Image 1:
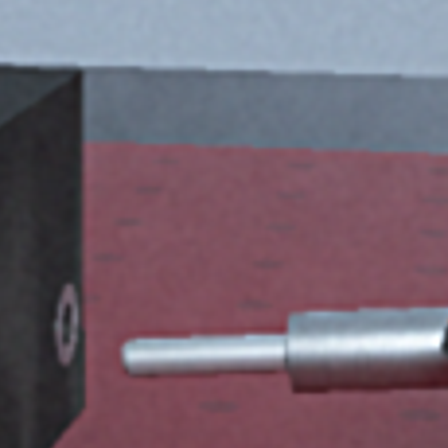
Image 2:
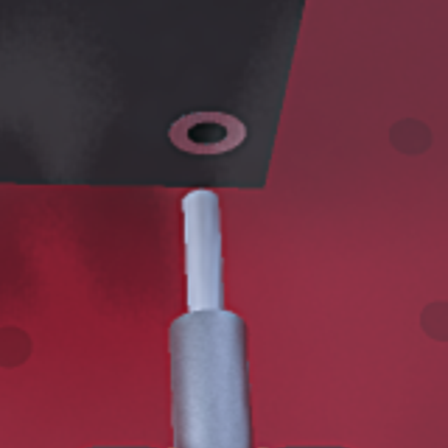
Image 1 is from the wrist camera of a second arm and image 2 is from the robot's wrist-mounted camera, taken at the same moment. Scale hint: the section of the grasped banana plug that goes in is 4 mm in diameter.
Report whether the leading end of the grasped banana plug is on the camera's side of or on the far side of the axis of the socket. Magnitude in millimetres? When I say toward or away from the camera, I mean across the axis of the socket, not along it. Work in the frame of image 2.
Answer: Far side, 3 mm
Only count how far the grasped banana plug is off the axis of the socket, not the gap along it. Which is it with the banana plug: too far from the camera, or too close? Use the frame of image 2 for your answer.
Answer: Too far from the camera, 3 mm.
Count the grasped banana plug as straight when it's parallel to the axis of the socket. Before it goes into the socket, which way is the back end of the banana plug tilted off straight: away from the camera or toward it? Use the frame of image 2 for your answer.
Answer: The back end is tilted 5° toward the camera.
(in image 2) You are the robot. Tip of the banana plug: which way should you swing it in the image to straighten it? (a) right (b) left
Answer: a
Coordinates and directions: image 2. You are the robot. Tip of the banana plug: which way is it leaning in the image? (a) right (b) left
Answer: b
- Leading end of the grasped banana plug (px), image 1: [125, 359]
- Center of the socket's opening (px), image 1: [67, 324]
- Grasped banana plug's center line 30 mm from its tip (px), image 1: [407, 349]
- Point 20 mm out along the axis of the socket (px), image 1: [252, 336]
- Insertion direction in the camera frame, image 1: [-0.98, -0.07, 0.18]
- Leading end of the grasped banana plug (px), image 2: [200, 196]
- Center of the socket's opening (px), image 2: [207, 133]
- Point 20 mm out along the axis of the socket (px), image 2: [209, 288]
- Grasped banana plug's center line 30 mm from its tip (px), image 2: [212, 426]
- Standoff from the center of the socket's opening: 6 mm
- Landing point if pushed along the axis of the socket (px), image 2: [200, 148]
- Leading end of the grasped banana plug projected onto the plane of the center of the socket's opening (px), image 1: [65, 355]
